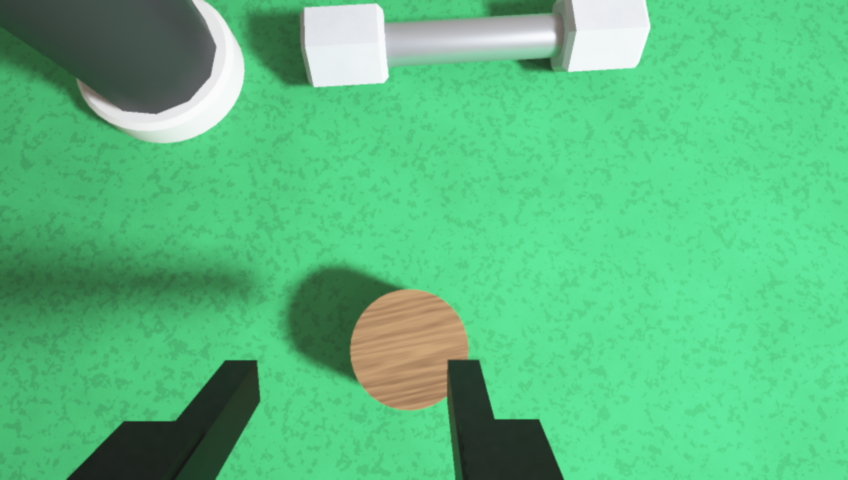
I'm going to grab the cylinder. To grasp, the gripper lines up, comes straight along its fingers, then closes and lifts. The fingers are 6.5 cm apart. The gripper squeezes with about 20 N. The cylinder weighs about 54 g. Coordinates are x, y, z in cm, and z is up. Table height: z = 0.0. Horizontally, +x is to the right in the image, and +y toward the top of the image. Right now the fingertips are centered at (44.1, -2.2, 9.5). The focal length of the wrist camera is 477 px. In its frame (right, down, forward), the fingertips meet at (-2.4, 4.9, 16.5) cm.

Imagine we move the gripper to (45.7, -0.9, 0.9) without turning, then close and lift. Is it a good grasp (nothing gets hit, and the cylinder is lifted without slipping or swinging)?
Yes

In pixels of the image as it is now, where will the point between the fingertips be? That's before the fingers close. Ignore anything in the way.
(407, 340)
